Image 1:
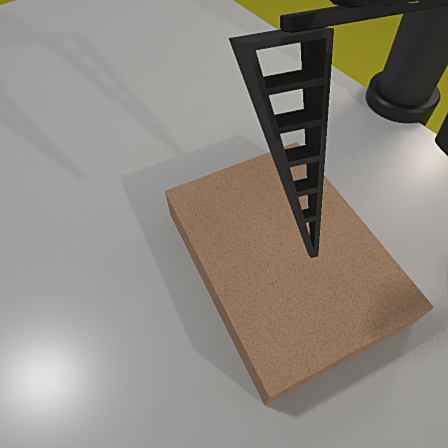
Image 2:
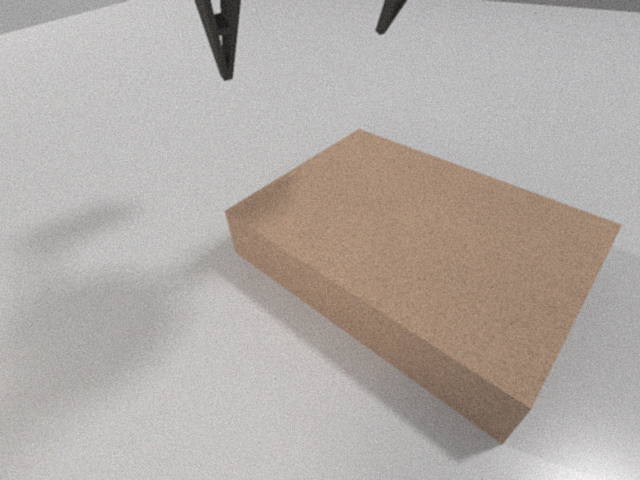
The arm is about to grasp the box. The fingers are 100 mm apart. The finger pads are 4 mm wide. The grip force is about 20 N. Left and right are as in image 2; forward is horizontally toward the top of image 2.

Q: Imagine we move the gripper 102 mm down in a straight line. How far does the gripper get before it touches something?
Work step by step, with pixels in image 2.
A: Path of the gripper's tip: (311, 52) to (318, 201)
Height above the table: 138 mm to 35 mm
After 96 mm, a finger hits the box at (373, 169).
Answer: About 96 mm
